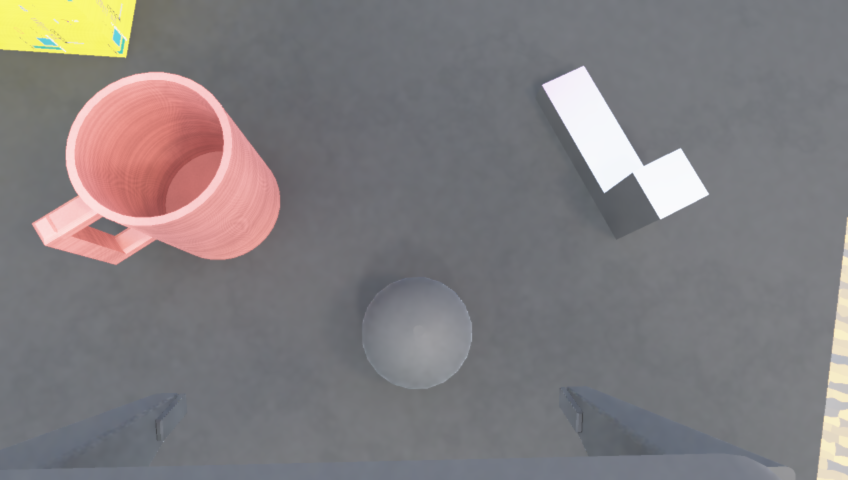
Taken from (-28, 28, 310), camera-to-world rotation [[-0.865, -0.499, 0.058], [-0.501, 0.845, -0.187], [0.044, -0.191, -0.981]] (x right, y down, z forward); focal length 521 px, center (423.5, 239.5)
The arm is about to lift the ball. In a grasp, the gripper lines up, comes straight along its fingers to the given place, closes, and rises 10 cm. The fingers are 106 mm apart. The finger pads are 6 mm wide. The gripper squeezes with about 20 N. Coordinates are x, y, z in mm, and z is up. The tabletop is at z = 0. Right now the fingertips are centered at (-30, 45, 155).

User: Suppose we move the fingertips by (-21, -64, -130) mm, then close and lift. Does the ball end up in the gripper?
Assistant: No.
